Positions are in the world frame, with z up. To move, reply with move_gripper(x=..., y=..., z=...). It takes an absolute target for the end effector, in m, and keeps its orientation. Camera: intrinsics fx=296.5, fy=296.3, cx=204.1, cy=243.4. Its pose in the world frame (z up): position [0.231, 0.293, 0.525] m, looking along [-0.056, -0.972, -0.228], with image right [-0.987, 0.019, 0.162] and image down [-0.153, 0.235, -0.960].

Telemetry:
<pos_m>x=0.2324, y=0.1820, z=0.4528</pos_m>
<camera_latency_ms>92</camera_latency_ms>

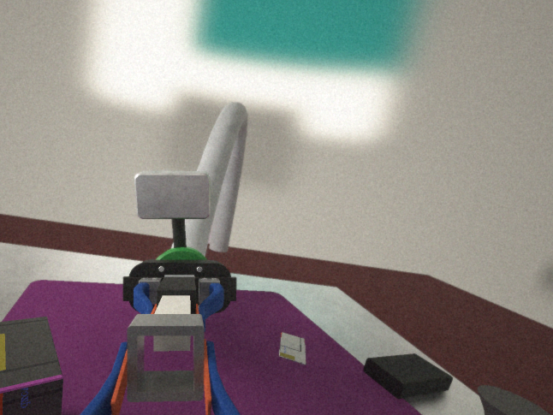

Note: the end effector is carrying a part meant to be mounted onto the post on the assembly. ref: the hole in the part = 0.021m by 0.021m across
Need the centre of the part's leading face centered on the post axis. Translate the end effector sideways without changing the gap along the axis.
move_gripper(x=0.2320, y=0.1812, z=0.4566)
